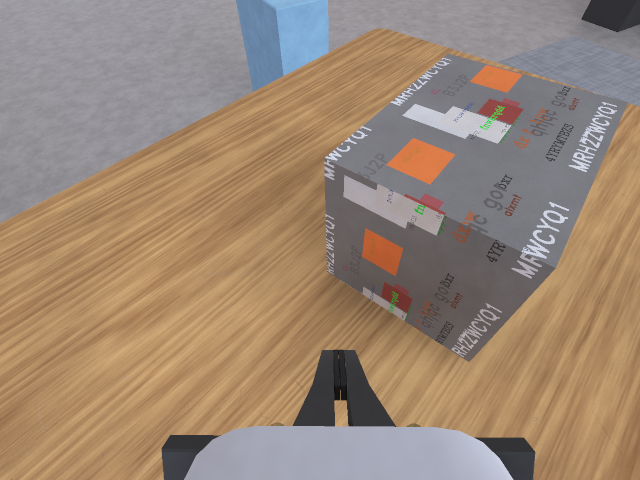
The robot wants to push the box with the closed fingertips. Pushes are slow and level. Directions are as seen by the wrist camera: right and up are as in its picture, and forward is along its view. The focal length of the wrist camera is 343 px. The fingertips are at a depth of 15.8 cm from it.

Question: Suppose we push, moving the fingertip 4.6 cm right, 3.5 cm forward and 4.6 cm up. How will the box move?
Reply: It slides along with almost no turn.

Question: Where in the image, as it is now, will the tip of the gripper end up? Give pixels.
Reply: [417, 253]

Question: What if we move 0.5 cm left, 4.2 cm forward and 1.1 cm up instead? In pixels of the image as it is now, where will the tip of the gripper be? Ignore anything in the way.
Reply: [325, 313]

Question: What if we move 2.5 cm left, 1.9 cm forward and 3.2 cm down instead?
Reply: [287, 405]

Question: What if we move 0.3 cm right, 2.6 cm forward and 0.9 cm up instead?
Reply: [342, 322]

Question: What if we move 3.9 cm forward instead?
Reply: [334, 332]
